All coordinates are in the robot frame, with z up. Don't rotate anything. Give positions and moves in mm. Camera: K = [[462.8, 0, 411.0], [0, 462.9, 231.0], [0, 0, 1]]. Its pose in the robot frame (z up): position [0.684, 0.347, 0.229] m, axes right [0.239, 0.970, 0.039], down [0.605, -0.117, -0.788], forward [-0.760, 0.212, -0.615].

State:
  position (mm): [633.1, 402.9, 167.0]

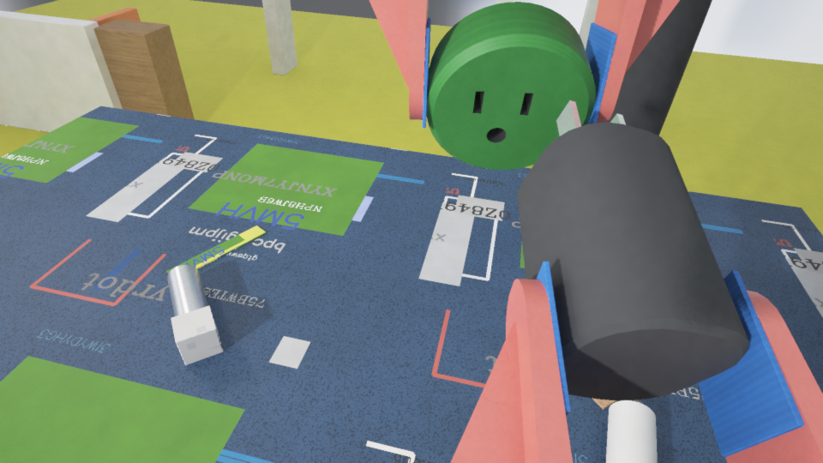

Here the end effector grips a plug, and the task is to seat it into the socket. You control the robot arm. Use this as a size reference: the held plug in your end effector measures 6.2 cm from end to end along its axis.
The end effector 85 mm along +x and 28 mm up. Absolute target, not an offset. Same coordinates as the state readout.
[718.1, 402.9, 195.0]
